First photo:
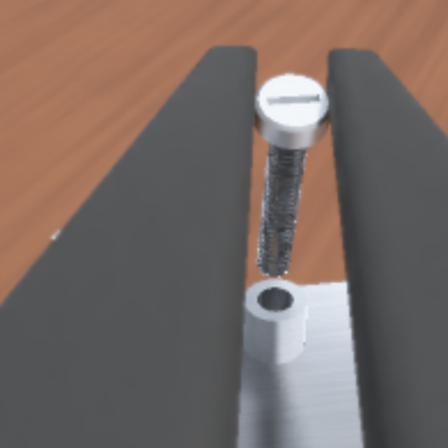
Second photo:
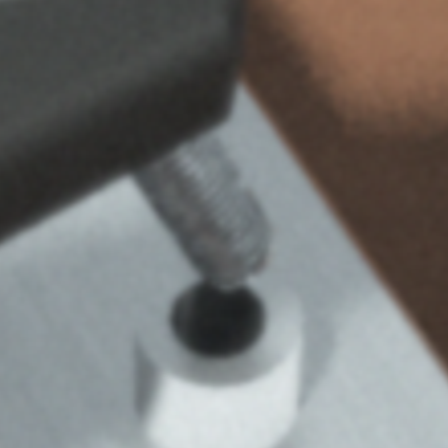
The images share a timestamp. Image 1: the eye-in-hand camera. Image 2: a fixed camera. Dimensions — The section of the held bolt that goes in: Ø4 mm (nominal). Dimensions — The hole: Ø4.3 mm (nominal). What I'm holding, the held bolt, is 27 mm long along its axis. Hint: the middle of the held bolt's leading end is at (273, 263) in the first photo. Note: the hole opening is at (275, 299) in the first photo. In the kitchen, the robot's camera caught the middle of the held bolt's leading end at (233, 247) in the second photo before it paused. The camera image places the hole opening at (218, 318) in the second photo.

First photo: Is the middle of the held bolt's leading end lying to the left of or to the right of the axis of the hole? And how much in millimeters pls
0 mm
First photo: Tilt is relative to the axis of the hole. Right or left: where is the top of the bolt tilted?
right
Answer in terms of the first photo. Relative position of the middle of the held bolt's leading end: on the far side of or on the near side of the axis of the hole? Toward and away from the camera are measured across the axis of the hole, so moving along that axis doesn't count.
far side
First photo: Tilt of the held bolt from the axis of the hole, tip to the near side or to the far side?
far side
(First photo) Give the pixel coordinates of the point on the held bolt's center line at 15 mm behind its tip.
(283, 181)
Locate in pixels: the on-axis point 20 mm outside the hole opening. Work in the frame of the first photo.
(280, 149)
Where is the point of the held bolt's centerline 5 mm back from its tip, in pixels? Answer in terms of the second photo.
(200, 197)
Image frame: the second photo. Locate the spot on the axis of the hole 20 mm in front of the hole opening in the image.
(225, 35)
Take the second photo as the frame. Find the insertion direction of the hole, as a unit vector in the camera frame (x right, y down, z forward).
[0.05, 0.48, 0.87]
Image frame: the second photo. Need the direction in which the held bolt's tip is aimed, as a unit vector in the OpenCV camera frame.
[0.34, 0.32, 0.88]
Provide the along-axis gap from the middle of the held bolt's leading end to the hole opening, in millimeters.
4
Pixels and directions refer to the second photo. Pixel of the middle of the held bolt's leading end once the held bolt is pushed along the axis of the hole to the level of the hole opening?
(231, 306)
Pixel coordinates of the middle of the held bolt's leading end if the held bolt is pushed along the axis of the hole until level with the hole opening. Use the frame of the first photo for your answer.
(271, 295)
